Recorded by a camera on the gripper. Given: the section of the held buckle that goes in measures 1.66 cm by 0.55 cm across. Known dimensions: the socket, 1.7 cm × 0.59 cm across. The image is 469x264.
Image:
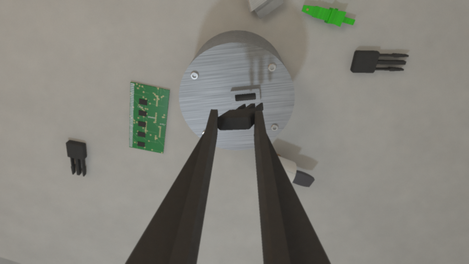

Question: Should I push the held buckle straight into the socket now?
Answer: Not yet. Swing the held buckle's back end 15° right and 14° away from the camera, pivoting on its tip. Twist it 3° clockwise, as seen from its back end. Shift the held buckle 5.7 mm left and 0.9 mm toward the camera. Then guide it straight in.
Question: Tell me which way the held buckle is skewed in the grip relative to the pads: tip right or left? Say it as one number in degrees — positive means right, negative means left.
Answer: 17
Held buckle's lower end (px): (253, 106)
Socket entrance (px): (245, 97)
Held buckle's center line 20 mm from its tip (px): (246, 112)
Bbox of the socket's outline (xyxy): [234, 92, 256, 101]
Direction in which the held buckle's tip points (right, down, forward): [0.31, -0.28, 0.91]
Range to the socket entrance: 20.9 cm
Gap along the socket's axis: 18.0 mm
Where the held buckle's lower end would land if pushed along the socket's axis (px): (252, 97)
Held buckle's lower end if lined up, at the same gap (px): (245, 106)
